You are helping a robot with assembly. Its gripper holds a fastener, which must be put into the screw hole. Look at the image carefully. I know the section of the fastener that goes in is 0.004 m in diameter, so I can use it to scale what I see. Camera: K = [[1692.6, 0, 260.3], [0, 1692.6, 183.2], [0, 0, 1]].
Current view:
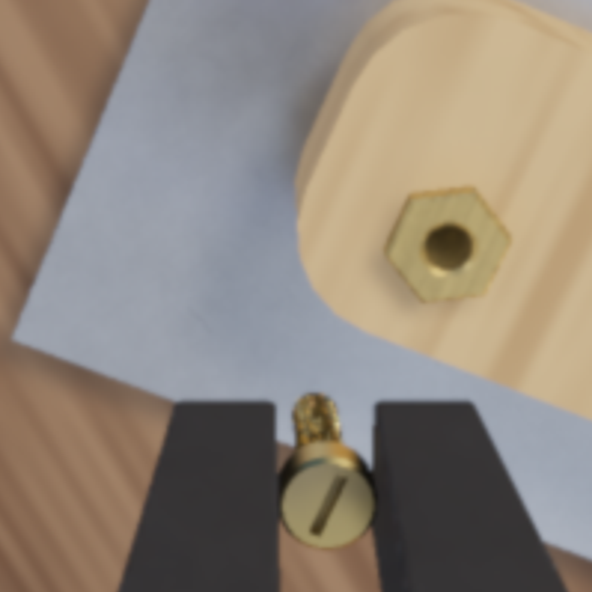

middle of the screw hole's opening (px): [448, 249]
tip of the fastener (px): [314, 412]
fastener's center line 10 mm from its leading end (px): [321, 459]
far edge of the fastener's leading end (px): [318, 433]
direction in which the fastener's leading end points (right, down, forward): [-0.02, -0.24, 0.97]
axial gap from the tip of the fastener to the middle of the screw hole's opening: 29.0 mm
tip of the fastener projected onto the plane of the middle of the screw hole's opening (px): [305, 286]
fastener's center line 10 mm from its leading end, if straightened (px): [318, 468]

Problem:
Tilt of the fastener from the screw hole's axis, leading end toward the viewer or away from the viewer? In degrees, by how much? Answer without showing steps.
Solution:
away, 4.1°

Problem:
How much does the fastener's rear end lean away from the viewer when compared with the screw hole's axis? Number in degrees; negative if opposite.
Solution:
-4.1

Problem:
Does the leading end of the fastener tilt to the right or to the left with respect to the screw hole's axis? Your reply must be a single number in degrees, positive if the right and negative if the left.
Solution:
-2.1

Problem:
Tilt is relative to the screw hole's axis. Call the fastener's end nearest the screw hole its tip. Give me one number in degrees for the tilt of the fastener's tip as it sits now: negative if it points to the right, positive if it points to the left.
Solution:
+2.1°

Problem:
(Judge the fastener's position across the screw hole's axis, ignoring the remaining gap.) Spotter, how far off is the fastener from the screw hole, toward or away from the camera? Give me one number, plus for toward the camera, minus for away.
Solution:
-1.2 mm

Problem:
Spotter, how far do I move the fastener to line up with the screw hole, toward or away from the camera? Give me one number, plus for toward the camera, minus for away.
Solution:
+1.2 mm
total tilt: 4.6°
